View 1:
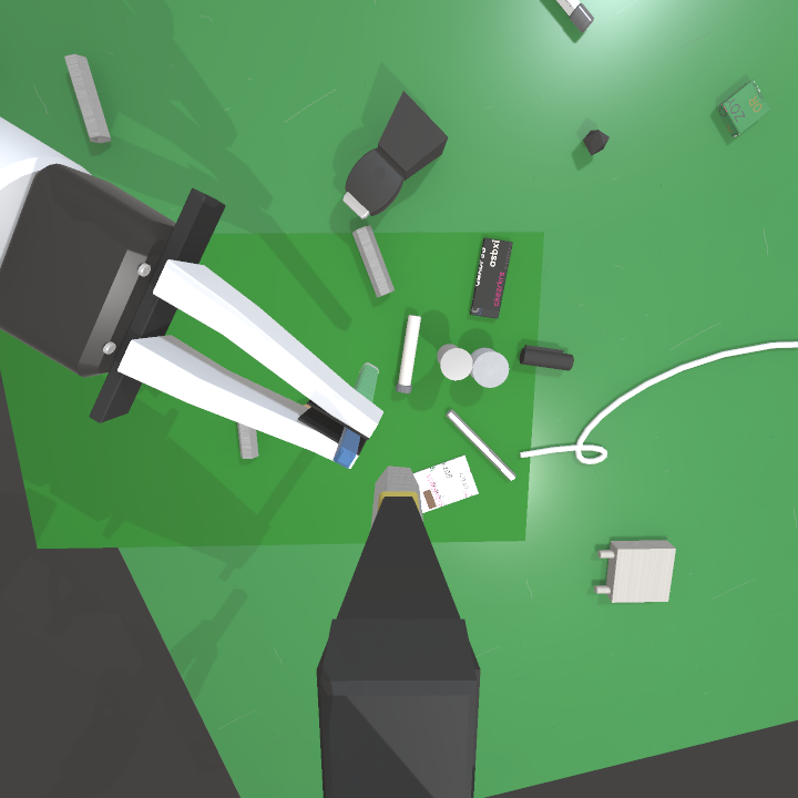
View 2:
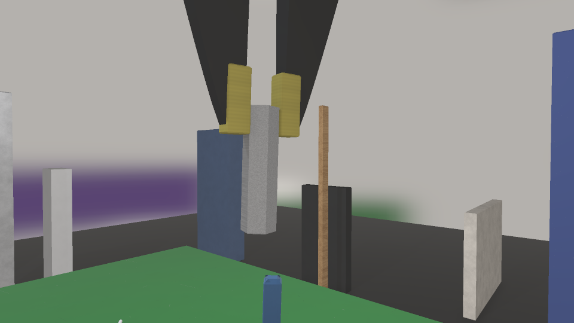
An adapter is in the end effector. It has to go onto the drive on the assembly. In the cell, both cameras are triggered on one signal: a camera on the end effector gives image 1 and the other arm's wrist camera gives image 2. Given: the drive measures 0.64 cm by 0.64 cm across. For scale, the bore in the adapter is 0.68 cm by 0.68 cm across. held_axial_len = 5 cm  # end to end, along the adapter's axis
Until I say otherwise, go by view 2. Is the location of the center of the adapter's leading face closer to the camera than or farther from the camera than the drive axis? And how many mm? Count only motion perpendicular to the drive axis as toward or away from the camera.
Farther, 18.2 mm
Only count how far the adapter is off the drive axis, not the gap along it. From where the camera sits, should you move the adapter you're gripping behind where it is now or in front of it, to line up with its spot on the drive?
In front
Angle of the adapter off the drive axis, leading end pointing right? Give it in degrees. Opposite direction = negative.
0
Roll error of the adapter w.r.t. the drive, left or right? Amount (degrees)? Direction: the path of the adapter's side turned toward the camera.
Right, 26°
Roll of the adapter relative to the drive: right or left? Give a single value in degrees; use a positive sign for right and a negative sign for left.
26
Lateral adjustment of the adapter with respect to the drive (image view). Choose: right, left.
Right
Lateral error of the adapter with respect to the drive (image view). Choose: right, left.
Left
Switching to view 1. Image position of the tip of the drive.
(344, 459)
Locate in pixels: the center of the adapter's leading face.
(397, 484)
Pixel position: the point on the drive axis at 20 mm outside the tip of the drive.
(337, 483)
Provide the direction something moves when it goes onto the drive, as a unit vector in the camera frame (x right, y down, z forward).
[-0.01, -0.25, 0.97]
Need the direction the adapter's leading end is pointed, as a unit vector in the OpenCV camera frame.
[-0.01, -0.25, 0.97]
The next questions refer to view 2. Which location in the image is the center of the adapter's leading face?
(258, 230)
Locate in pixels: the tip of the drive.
(272, 276)
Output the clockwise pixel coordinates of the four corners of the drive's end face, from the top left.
(265, 274), (279, 274), (280, 279), (265, 279)
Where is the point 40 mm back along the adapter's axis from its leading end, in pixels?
(260, 132)
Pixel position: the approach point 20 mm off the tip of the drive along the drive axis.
(274, 220)
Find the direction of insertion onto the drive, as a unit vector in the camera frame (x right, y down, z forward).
[-0.03, 1.00, 0.01]
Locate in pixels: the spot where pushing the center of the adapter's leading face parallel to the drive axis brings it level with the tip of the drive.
(257, 261)
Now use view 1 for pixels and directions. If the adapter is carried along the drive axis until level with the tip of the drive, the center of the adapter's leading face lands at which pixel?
(397, 469)
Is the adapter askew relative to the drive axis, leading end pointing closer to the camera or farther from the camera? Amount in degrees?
0°
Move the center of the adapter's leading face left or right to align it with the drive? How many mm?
Left, 19.1 mm
